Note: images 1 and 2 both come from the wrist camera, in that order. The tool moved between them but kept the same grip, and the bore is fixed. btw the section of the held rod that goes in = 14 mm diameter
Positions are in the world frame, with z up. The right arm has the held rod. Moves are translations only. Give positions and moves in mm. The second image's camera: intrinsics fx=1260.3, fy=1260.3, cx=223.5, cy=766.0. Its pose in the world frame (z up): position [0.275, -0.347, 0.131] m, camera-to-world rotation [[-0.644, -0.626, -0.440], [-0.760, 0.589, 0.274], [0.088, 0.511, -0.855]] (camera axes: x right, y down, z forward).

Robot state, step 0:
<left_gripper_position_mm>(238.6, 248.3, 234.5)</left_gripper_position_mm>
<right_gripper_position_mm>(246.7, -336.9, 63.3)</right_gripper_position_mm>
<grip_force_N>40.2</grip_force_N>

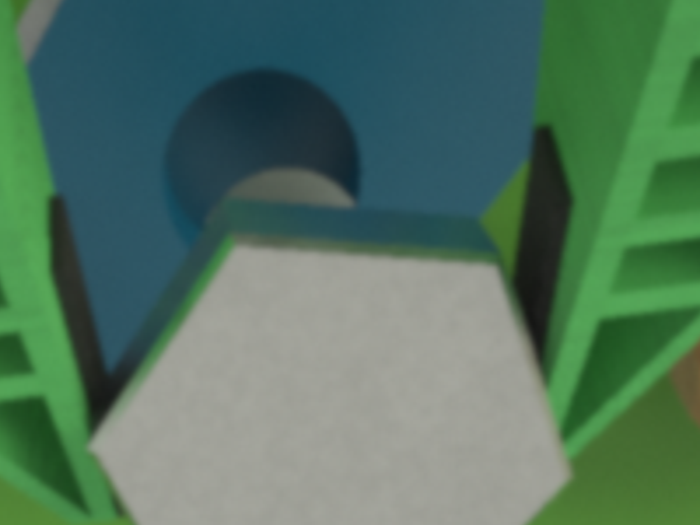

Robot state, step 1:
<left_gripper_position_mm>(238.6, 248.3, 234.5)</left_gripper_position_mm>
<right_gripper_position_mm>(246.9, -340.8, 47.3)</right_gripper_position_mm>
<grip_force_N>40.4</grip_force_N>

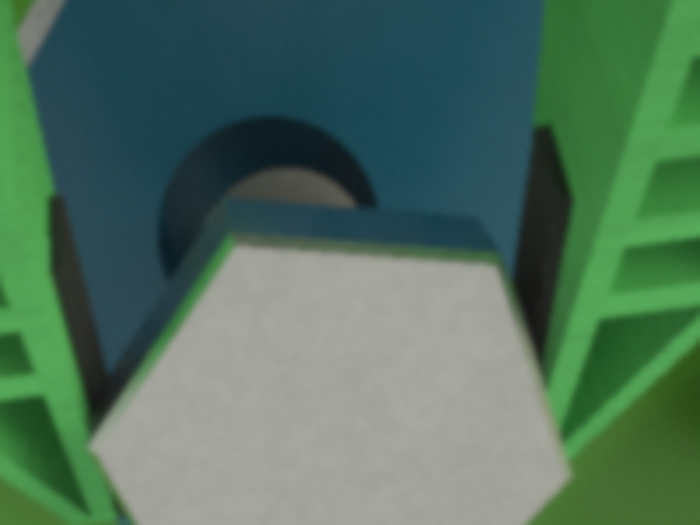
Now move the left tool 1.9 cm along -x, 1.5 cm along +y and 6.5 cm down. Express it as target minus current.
(-19.0, 15.0, -65.0)

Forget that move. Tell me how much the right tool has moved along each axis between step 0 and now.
(0.2, -3.9, -16.0)

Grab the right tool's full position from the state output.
(246.9, -340.8, 47.3)
